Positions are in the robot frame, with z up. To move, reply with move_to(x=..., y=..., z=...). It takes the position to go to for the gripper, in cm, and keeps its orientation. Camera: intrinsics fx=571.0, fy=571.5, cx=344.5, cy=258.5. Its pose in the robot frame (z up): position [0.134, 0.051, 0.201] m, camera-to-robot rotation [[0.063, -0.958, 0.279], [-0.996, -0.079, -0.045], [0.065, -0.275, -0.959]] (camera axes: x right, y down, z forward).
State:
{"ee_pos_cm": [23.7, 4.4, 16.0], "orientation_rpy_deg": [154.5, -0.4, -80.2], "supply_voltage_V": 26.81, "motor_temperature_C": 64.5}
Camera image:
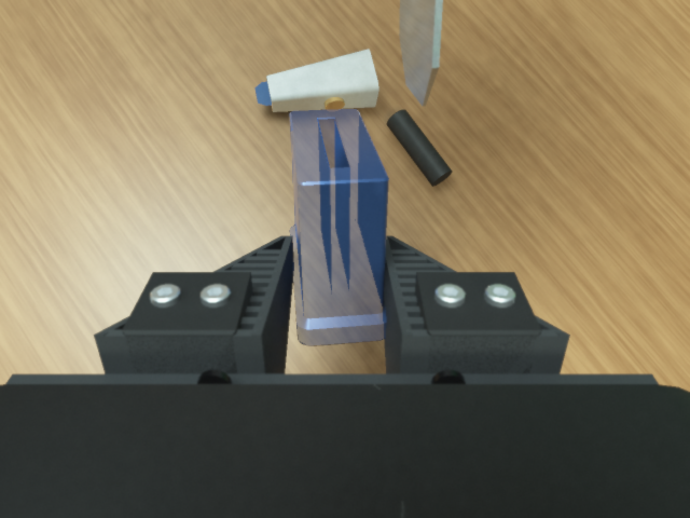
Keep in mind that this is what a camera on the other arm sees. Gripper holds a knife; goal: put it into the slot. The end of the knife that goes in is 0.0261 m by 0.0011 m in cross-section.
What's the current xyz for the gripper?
[23.7, 4.4, 16.0]

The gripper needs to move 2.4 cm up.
move_to(x=23.7, y=4.4, z=18.4)
